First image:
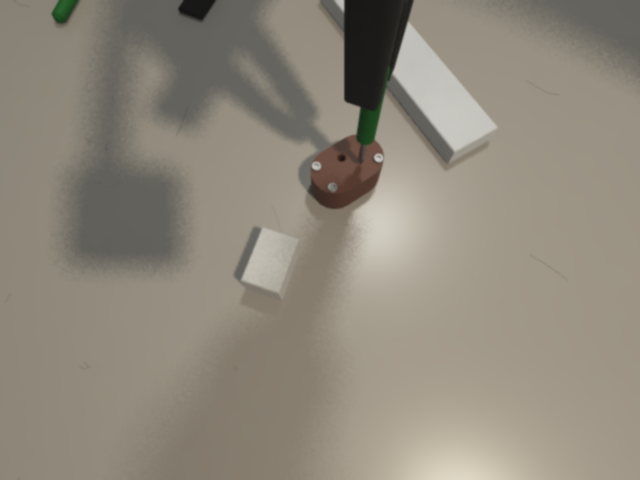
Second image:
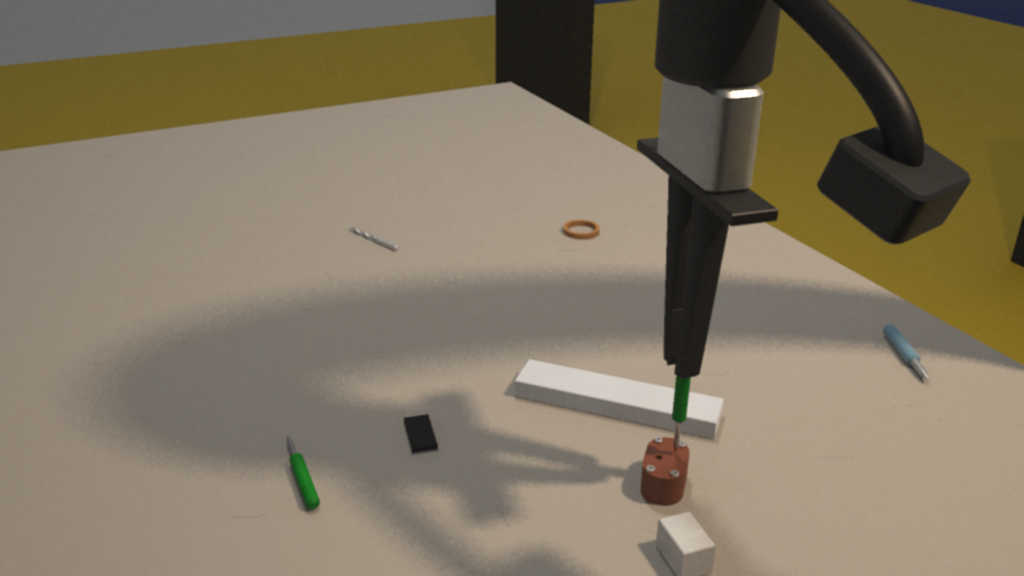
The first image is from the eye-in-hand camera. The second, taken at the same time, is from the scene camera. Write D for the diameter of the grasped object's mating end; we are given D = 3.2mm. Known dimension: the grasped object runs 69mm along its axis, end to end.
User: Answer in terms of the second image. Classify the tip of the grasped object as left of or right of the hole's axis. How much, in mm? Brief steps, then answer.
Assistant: Leading end at (675, 452), hole at (658, 456)
Gap along the axis ≈ 1.0 mm
Pushed straight in, it lands at (675, 454)
Its miss has a component of 16.1 px right
Scale that way ≈ 1.78 px/mm
Offset = 16.1 / 1.78 = 9.0 mm
=> 9.0 mm right
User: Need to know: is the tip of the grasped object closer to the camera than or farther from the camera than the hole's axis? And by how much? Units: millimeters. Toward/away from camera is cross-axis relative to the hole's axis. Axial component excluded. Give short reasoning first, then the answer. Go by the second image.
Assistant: The second image: leading end at (675, 452), hole at (658, 456)
The first image: leading end at (360, 164), hole at (341, 157)
Let g be the gap along the axis, d the offset away from the second image's camera, and s the offset to the right in the second image
s ≈ 9.0 mm
In the second image it looks 3.4 mm out along the axis: 0.79 g + 0.61 d - 0.01 s = 3.4
In the first image it looks 9.5 mm across the axis (right is positive): 0.7 d + 0.71 s = 9.5
Solving: g = 1.0 mm, d = 4.4 mm
=> 4.4 mm farther
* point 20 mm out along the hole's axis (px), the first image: (343, 135)
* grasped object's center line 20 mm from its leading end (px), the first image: (364, 142)
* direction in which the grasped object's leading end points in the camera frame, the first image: [0.00, 0.32, 0.95]
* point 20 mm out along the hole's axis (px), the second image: (661, 428)
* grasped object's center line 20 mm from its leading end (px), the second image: (678, 424)
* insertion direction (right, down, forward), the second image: [0.00, 0.88, 0.47]
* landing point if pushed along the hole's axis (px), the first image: (360, 165)
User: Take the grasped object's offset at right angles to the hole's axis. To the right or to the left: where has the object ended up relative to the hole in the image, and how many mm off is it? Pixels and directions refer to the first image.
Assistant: To the right, 9.6 mm
